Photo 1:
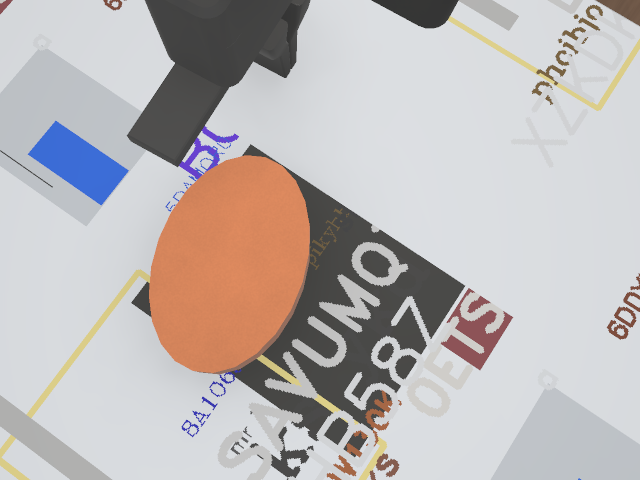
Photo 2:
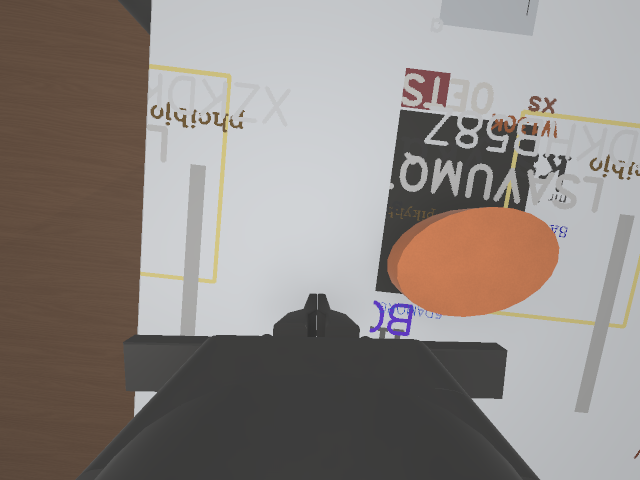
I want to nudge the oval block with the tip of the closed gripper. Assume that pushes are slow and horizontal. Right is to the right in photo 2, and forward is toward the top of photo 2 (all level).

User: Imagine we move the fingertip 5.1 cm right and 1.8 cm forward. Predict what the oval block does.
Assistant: It slides along with almost no turn.

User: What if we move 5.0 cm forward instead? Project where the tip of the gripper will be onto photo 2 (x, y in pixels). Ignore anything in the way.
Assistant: (316, 223)

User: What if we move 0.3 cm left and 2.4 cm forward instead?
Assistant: (310, 271)

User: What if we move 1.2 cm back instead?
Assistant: (316, 334)
